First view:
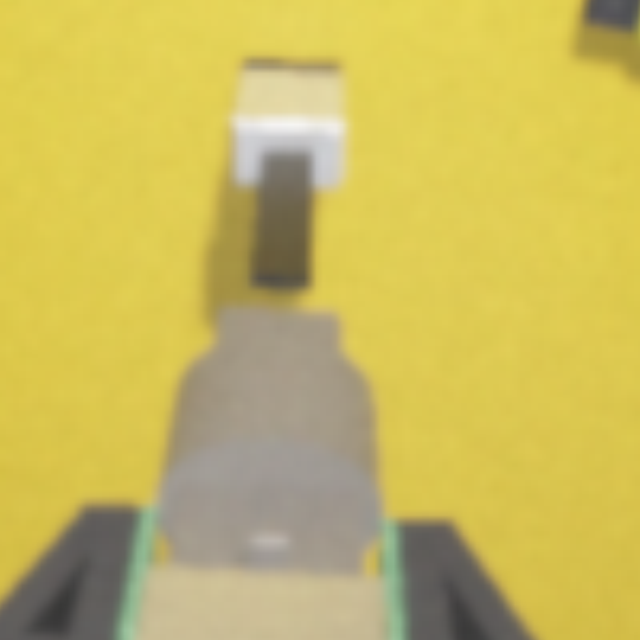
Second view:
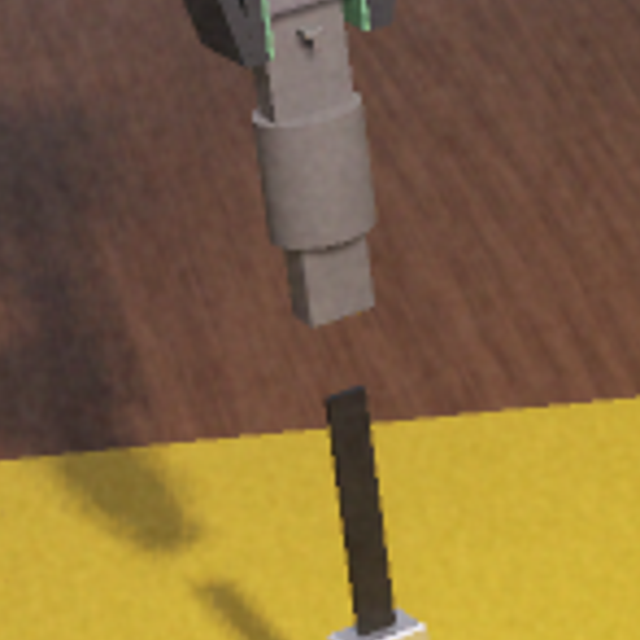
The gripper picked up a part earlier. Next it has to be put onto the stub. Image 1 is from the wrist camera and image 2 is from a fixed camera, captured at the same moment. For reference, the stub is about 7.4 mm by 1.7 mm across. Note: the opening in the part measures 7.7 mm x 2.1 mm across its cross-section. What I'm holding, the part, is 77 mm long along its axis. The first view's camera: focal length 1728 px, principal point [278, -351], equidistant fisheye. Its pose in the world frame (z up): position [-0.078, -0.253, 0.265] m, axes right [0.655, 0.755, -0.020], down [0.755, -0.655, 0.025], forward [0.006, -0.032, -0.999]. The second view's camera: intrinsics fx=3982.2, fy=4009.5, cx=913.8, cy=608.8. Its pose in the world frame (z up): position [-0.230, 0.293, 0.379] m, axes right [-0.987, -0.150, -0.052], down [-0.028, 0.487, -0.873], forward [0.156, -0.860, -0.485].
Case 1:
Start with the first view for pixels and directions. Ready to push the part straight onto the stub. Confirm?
Yes. It's lined up and straight, so push it straight on.
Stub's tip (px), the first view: [281, 283]
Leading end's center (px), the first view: [278, 338]
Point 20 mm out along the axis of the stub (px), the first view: [277, 356]
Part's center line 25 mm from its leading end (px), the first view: [272, 447]
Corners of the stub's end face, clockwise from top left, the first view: [248, 274], [314, 278], [313, 291], [248, 288]
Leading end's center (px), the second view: [334, 312]
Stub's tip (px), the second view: [345, 392]
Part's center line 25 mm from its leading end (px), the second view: [316, 176]
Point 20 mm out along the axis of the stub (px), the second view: [330, 287]
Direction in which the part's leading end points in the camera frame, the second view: [0.05, 0.87, 0.49]
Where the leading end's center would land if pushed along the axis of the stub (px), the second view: [345, 392]
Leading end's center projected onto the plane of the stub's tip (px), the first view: [281, 283]
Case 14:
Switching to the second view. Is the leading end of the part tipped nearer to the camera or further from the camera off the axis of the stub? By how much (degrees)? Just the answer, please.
0.0°
